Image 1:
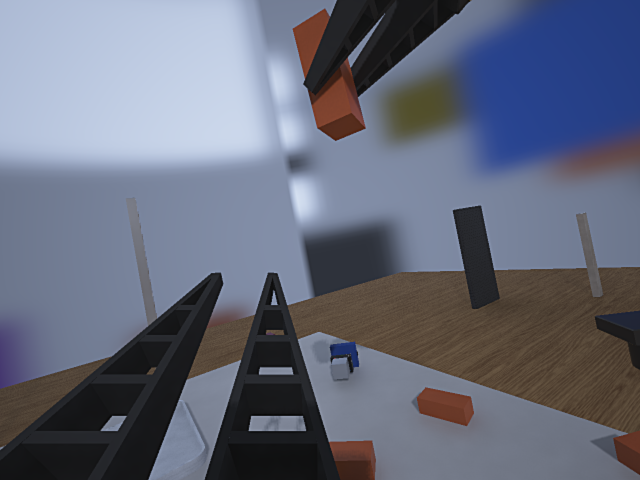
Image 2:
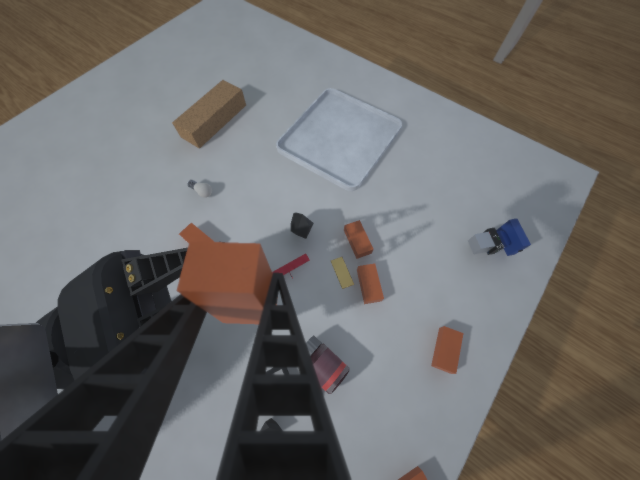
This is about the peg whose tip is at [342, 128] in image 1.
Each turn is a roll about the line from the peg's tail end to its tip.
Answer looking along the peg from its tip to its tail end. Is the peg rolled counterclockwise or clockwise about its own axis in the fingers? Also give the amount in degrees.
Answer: counterclockwise, 2°
